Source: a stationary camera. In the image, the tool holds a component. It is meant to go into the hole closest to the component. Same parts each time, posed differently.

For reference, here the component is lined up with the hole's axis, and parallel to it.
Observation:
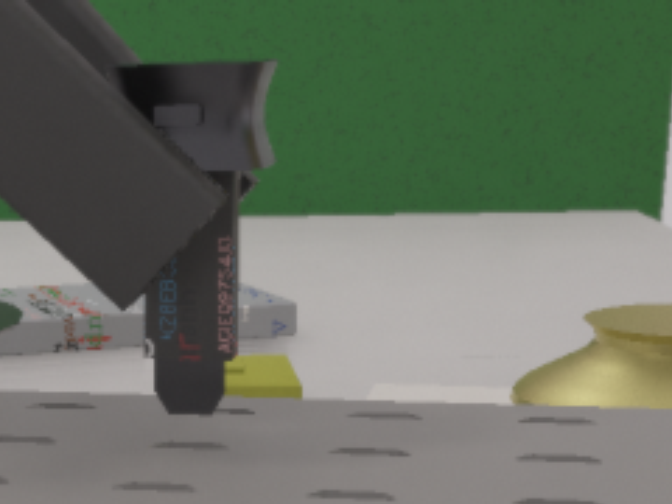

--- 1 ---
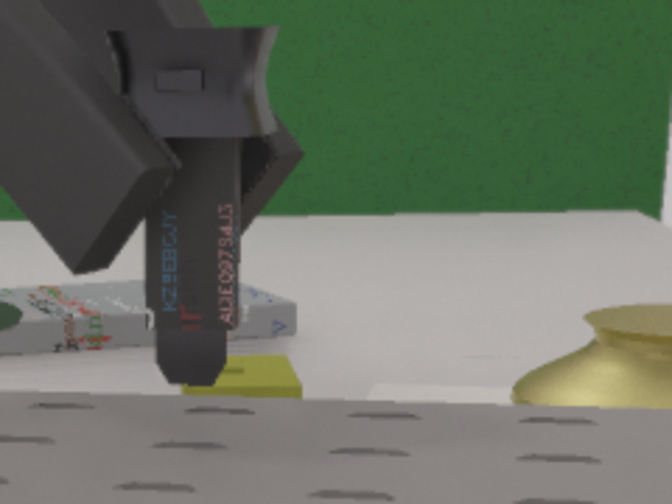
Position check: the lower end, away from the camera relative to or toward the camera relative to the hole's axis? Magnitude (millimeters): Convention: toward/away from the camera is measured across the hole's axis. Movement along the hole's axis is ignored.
Toward, 0.7 mm
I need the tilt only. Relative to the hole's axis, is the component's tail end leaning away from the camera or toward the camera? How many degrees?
0 degrees

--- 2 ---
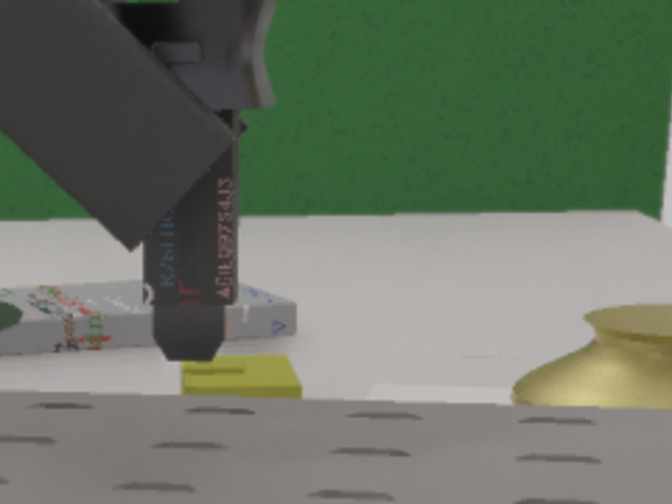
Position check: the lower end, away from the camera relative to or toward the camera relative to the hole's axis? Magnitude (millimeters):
0.0 mm
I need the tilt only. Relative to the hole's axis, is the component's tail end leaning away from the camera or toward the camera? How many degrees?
0 degrees

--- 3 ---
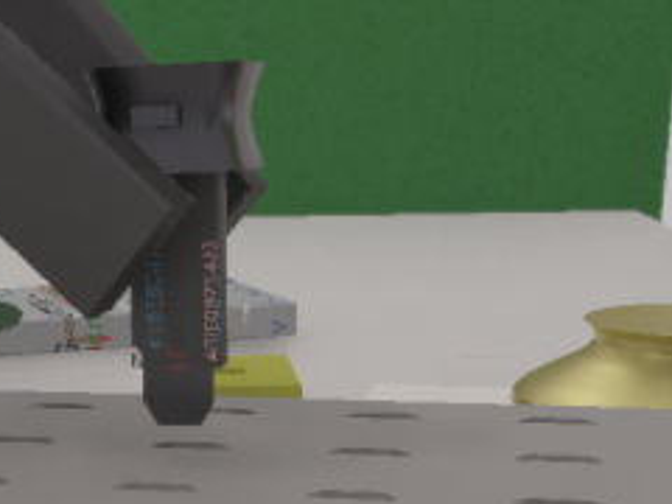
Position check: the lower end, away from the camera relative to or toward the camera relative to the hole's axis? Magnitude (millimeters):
Toward, 6.8 mm
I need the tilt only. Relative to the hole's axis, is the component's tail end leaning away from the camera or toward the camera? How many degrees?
Away, 3 degrees

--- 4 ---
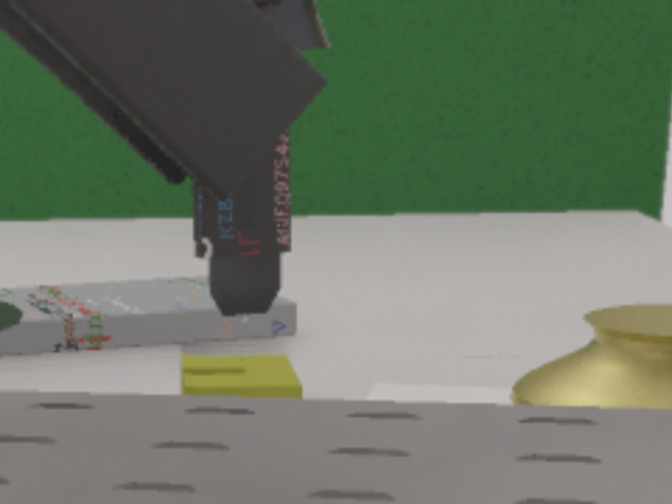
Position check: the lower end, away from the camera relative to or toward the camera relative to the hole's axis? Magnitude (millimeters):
Toward, 1.2 mm
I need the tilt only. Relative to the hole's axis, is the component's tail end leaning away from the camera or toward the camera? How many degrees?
0 degrees
